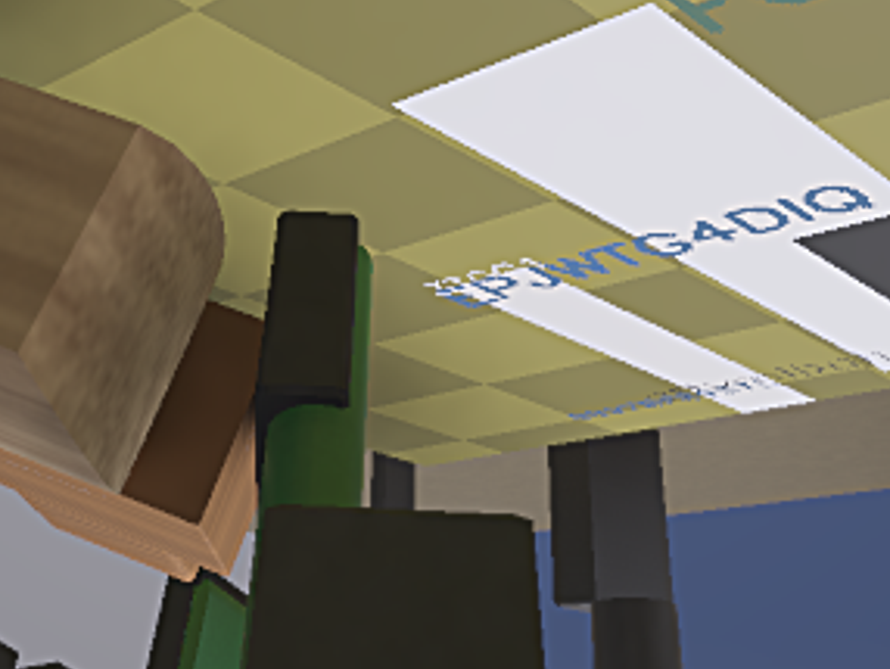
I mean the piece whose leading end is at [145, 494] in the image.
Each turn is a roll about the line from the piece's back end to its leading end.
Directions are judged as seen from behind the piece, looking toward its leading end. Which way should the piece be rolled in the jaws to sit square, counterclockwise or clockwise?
Counterclockwise
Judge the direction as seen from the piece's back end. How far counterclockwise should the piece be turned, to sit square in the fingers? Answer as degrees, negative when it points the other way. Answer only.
17.6
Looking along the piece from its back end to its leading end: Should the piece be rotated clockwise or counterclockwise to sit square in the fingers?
Counterclockwise
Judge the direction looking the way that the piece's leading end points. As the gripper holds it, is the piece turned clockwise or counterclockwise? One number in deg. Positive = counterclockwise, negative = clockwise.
-17.6
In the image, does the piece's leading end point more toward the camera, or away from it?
Away
